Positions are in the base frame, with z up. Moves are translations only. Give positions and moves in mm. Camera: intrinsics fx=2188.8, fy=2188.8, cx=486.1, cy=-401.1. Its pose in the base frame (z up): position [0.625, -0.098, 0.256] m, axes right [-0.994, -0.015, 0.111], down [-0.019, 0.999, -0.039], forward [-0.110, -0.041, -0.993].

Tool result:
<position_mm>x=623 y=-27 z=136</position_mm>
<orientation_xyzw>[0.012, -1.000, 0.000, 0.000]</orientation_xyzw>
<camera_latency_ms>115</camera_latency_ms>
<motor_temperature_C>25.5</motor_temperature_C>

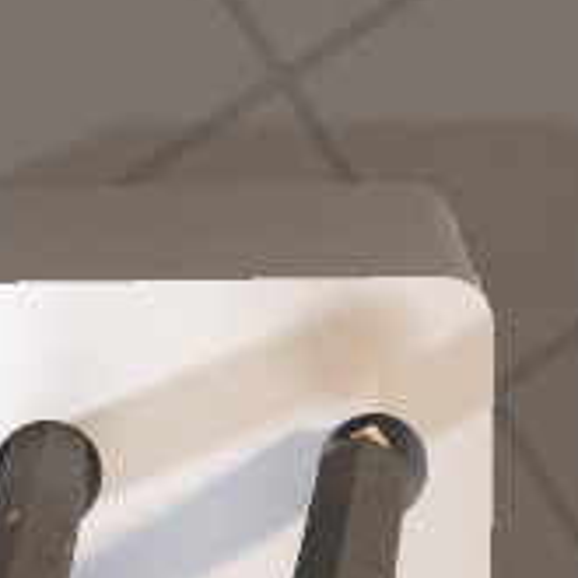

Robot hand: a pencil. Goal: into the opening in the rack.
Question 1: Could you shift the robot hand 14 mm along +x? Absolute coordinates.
x=637 y=-27 z=136
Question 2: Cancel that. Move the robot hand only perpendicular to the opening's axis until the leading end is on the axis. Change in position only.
x=0 y=4 z=0
